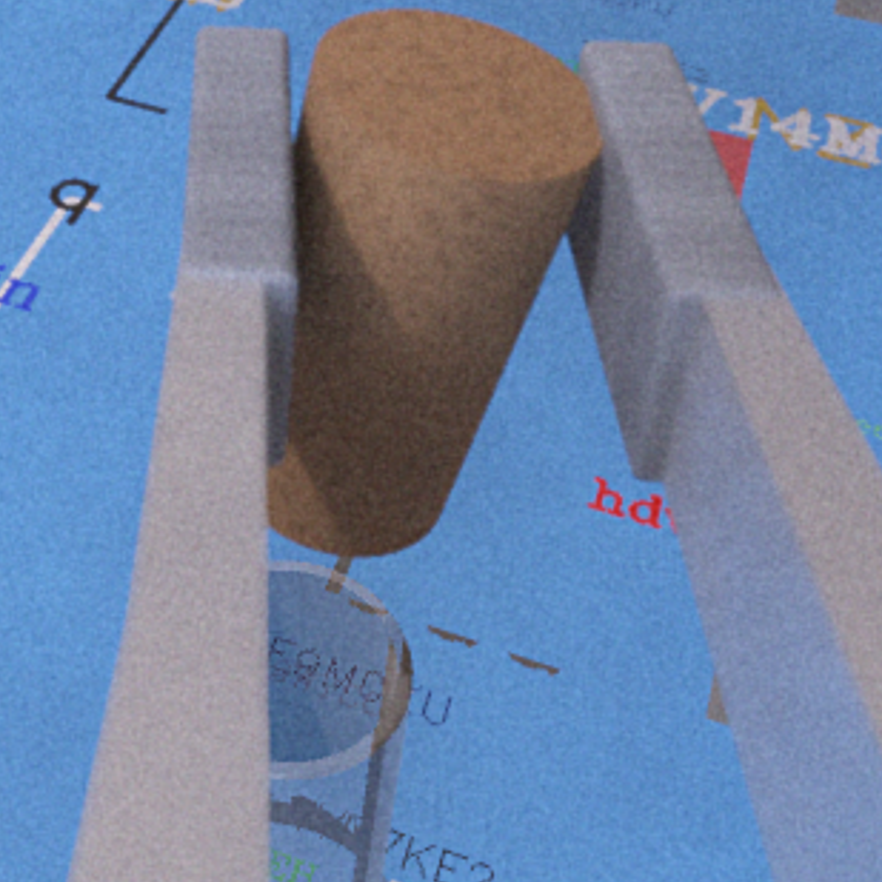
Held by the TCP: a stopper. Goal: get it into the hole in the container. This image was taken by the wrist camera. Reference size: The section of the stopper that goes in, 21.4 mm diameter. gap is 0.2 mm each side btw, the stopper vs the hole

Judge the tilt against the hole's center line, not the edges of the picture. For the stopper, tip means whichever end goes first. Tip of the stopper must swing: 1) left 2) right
2
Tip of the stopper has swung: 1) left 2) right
1
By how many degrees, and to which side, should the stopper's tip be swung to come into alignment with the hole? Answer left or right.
9.4 degrees, right
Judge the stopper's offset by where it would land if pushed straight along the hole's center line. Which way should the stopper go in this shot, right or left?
It should go left.
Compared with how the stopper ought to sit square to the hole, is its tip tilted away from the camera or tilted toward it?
Toward it
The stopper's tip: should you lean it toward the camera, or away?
away
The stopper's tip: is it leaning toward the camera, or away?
toward
